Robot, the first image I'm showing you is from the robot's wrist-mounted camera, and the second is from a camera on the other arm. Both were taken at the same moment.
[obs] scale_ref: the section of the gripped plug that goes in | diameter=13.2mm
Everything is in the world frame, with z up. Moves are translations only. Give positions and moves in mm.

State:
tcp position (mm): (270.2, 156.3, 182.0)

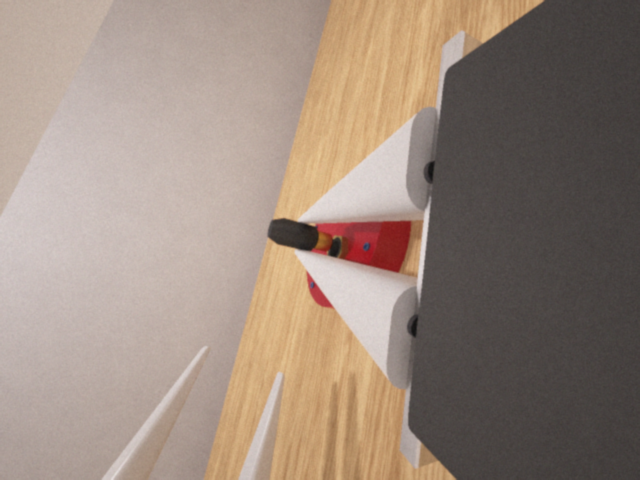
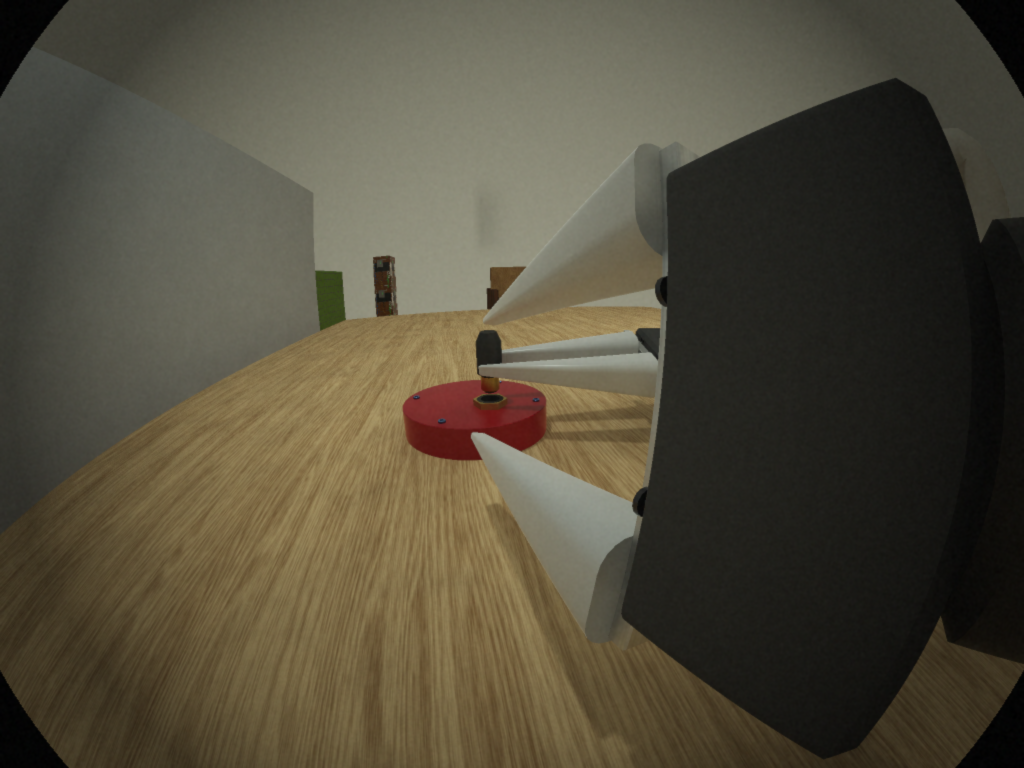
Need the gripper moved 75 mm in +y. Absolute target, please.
(270.2, 231.3, 182.0)
